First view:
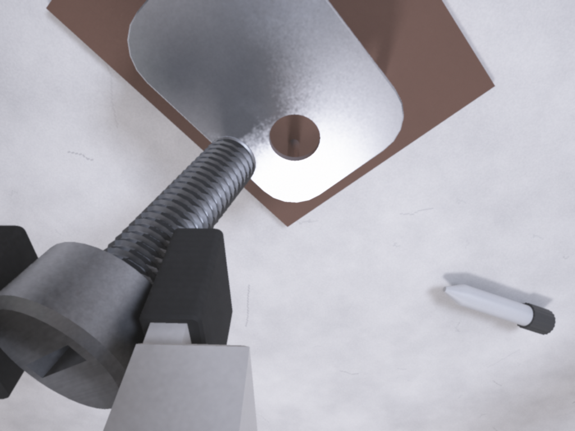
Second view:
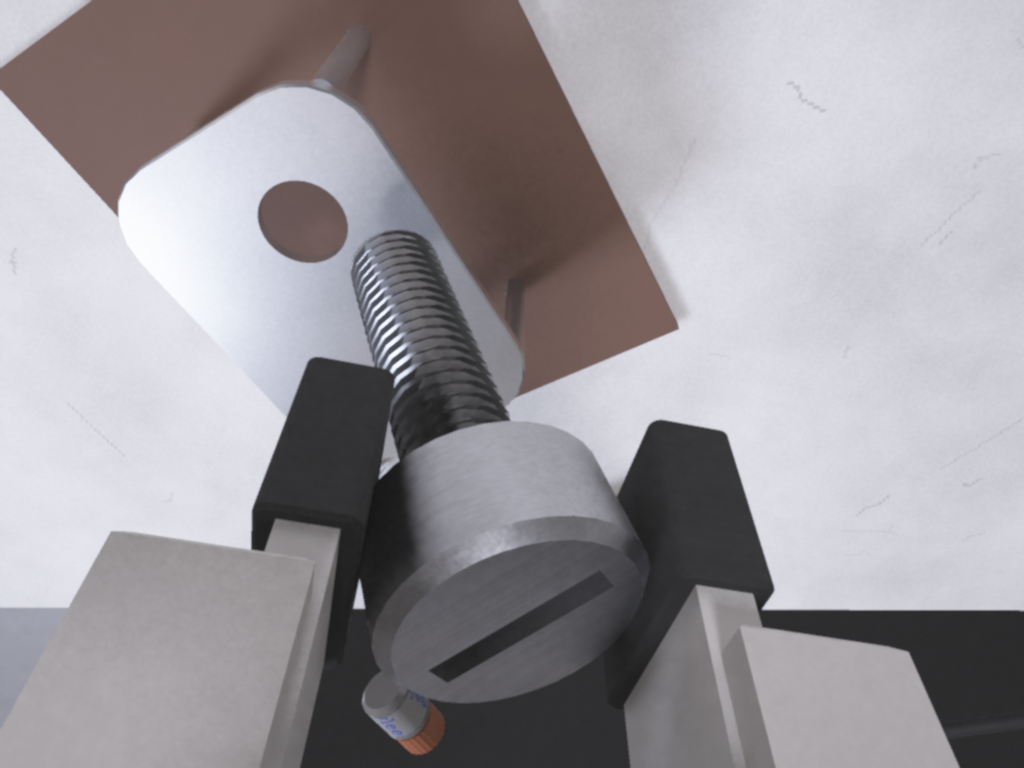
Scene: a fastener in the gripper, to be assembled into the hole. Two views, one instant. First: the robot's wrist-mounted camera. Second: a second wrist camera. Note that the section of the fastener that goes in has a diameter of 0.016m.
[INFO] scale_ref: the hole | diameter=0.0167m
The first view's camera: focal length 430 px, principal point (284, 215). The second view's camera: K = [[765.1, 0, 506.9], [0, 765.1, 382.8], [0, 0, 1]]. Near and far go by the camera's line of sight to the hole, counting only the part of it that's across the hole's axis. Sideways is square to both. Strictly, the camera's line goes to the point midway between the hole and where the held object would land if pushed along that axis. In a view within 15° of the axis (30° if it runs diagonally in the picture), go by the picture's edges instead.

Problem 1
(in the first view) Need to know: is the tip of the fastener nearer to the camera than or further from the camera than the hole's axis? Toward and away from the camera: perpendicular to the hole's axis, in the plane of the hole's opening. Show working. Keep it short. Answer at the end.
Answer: The first view: tip at (233, 158), hole at (294, 138)
The second view: tip at (394, 267), hole at (303, 223)
Let g be the gap along the axis, d the offset away from the first view's camera, and s the offset to the right in the first view
s ≈ -17.9 mm
In the first view it looks 6.7 mm out along the axis: 0.44 g + 0.89 d + 0.13 s = 6.7
In the second view it looks -0.8 mm out along the axis: 0.5 g - 0.85 d + 0.15 s = -0.8
Solving: g = 11.4 mm, d = 4.5 mm
Answer: further
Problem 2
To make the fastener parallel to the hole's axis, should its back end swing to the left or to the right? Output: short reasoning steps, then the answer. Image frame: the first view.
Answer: Tip at (233, 158)
50 mm back along its center line: (135, 269)
If it were straight, that would be at (201, 273)
The difference has a component of 69.1 px to the left
At about 4.72 px/mm, that's 69.1 / 4.72 = 14.6 mm
Its back end leans asin(14.6 / 50) = 17° that way, so its tip points to the right
Answer: right
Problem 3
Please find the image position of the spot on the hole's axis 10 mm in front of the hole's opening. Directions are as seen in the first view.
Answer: (294, 153)
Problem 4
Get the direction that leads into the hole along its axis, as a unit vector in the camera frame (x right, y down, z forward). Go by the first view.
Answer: [0.04, -0.59, 0.80]
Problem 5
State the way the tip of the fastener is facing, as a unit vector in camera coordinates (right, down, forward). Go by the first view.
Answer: [0.34, -0.58, 0.74]
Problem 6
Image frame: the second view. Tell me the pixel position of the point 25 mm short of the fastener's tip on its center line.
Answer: (423, 350)
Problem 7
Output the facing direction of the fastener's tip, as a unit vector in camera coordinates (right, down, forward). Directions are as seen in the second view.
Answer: [-0.28, -0.61, 0.74]
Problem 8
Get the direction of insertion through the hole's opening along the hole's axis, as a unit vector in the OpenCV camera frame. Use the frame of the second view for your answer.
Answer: [0.02, -0.61, 0.79]
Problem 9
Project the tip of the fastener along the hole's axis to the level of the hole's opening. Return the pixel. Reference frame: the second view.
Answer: (402, 237)
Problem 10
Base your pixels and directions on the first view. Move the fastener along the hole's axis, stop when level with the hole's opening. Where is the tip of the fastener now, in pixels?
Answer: (238, 141)
